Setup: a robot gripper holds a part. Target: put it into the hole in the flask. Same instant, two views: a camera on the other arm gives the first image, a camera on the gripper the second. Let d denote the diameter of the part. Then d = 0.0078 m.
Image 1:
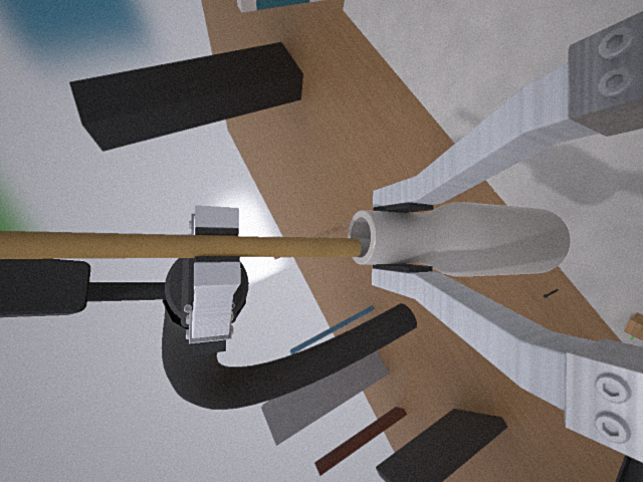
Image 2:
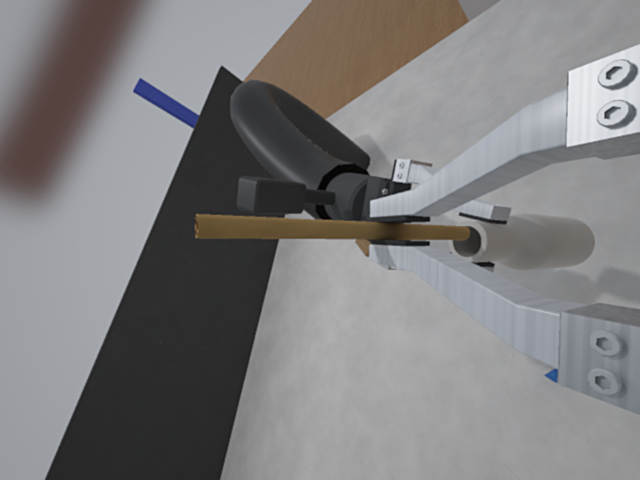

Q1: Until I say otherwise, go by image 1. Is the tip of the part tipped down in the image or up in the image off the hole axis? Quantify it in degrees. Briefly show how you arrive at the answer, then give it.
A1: Tip at (356, 247)
50 mm back along its center line: (233, 246)
If it were straight, that would be at (233, 246)
The difference has a component of 0.2 px up in the image
At about 2.8 px/mm, that's 0.2 / 2.8 = 0.1 mm
Its rear end leans asin(0.1 / 50) = 0° that way
So: 0°
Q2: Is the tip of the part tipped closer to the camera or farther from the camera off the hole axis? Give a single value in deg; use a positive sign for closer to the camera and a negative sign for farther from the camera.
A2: 0
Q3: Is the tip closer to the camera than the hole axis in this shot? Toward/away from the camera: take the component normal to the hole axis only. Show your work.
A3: Image 1: tip at (356, 247), hole at (359, 237)
Image 2: tip at (463, 233), hole at (466, 241)
Let g be the gap along the axis, d the offset away from image 1's camera, and s the offset downward in image 1
s ≈ 4.4 mm
In image 1 it looks 1.4 mm out along the axis: 0.87 g + 0.5 d - 0.01 s = 1.4
In image 2 it looks 1.5 mm out along the axis: 0.56 g - 0.8 d - 0.22 s = 1.5
Solving: g = 2.4 mm, d = -1.4 mm
So: Yes
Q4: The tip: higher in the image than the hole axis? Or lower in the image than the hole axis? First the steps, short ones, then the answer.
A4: Tip at (356, 247), hole at (359, 237)
Gap along the axis ≈ 2.4 mm
Pushed straight in, it lands at (361, 247)
Its miss has a component of 10.3 px down in the image
Scale that way ≈ 2.34 px/mm
Offset = 10.3 / 2.34 = 4.4 mm
So: Lower
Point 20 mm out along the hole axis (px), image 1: (316, 236)
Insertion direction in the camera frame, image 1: [0.93, 0.01, 0.38]
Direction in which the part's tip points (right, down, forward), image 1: [0.92, 0.02, 0.38]
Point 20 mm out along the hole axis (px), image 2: (442, 241)
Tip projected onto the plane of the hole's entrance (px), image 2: (466, 233)
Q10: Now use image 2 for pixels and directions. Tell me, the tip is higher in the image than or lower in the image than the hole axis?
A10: Higher
